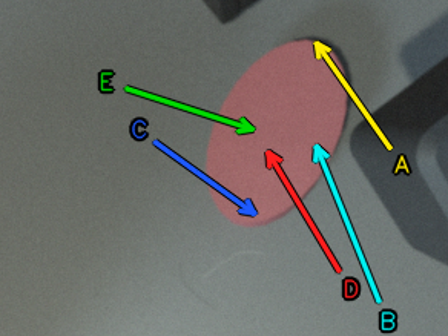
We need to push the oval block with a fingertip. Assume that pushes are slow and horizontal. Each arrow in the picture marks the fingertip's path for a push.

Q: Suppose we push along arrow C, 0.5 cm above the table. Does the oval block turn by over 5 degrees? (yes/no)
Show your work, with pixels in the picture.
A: The push goes from (155, 142) to (253, 213).
In the picture, it goes mostly right.
The center of mass is at (276, 135).
The push's line passes below the center of mass.
Pushing right, below the center of mass, turns it counterclockwise.
Answer: yes
